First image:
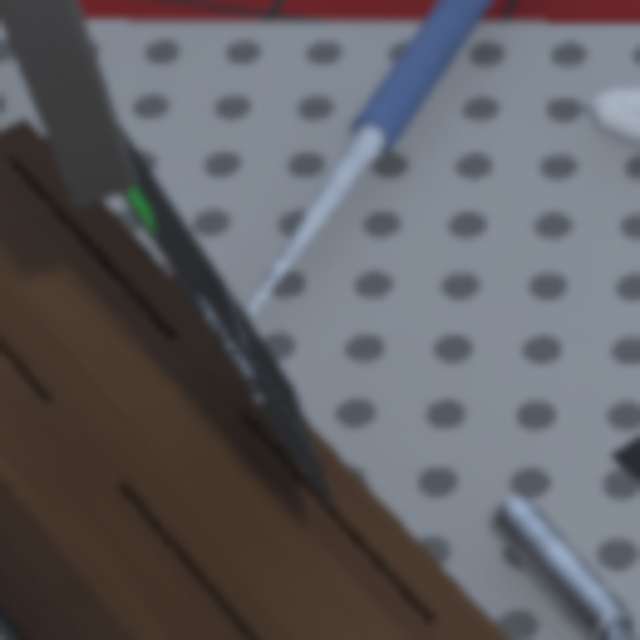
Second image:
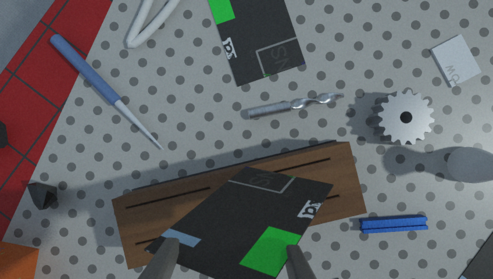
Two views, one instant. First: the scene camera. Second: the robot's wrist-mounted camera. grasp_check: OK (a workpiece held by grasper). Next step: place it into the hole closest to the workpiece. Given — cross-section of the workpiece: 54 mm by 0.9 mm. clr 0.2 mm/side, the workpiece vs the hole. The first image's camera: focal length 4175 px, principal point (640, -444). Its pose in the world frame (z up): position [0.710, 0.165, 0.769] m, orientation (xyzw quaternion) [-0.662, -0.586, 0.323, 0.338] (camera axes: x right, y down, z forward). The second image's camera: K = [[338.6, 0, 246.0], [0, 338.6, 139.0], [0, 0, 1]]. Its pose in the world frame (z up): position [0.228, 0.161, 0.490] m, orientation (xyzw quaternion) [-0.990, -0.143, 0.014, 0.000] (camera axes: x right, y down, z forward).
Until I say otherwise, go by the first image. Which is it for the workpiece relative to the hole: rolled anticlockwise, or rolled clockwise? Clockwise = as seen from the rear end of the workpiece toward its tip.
clockwise
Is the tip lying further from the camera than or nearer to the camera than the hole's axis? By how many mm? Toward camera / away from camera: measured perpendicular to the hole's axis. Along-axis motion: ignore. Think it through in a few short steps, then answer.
Tip at (311, 446), hole at (335, 513)
Gap along the axis ≈ 14.6 mm
Pushed straight in, it lands at (318, 512)
Its miss has a component of 3.0 px further from the camera
Scale that way ≈ 4.77 px/mm
Offset = 3.0 / 4.77 = 0.6 mm
Final answer: 0.6 mm further
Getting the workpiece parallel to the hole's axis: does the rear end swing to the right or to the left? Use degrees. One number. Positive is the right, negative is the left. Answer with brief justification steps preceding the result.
Tip at (311, 446)
50 mm back along its center line: (139, 186)
If it were straight, that would be at (285, 207)
The difference has a component of 146.1 px to the left
At about 6.72 px/mm, that's 146.1 / 6.72 = 21.7 mm
Its rear end leans asin(21.7 / 50) = 26° that way, so its tip points to the right
Final answer: 26
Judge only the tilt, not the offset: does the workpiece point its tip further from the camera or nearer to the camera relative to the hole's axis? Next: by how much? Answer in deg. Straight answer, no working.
24° nearer
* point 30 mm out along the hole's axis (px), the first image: (321, 376)
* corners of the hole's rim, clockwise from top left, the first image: (244, 418), (250, 415), (431, 613), (424, 617)
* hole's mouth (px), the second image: (286, 169)
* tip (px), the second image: (287, 175)
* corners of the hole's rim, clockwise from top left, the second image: (245, 178), (327, 158), (328, 160), (246, 180)
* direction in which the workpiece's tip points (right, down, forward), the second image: [0.48, -0.33, 0.81]
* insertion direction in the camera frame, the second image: [0.03, 0.01, 1.00]
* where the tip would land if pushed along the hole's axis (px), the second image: (284, 172)
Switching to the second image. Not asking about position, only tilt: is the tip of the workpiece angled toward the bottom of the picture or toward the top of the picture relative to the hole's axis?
up
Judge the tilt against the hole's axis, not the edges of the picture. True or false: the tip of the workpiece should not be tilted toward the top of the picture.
True
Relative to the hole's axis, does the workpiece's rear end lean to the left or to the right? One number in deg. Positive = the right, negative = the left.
-27
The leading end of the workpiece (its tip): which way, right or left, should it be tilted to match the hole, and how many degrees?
Left, 27°
